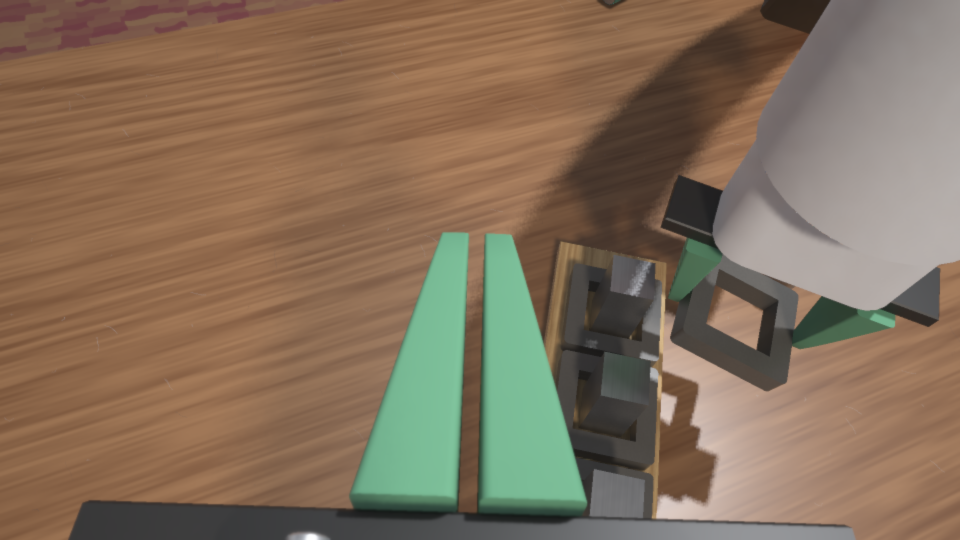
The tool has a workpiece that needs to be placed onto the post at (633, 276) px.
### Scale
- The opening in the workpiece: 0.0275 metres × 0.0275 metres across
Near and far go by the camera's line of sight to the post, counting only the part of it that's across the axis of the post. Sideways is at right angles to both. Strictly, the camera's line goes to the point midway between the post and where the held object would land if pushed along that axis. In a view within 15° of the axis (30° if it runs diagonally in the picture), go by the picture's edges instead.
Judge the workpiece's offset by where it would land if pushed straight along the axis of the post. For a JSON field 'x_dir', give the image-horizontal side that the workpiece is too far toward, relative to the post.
right

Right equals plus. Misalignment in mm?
41.8 mm

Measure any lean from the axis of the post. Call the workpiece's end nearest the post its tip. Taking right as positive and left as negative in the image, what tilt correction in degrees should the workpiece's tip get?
10°

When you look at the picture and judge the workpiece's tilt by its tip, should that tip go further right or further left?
The tip should go further right.

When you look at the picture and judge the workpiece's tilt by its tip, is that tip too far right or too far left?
The tip is too far left.

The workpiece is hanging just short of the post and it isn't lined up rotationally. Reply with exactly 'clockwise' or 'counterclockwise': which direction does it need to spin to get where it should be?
counterclockwise
